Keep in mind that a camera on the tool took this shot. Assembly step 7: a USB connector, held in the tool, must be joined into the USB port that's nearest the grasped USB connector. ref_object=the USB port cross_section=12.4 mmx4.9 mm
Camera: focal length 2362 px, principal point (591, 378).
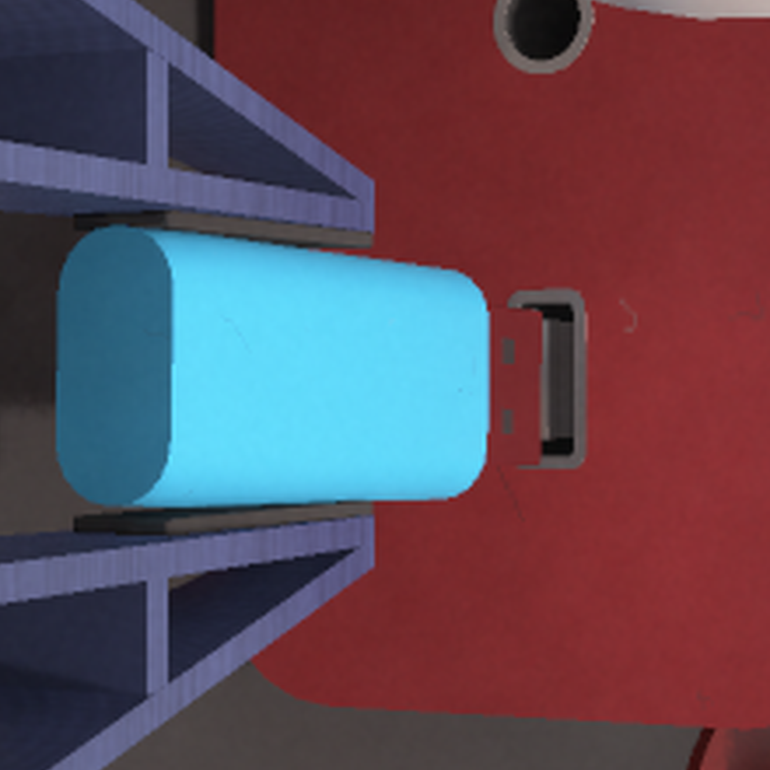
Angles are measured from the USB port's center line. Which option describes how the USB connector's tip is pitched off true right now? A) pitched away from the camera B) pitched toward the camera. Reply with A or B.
B
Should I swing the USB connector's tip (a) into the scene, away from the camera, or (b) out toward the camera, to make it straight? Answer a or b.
a
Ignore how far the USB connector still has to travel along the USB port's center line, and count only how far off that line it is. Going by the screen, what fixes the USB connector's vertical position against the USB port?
Bring it higher
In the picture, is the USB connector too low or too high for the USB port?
It's too low in the picture.
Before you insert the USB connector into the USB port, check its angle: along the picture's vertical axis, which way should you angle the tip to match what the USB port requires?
Up
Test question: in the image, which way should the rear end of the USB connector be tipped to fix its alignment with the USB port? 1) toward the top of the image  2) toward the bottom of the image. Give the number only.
2
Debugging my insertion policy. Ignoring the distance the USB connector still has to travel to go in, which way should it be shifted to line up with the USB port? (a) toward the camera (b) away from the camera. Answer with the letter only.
b
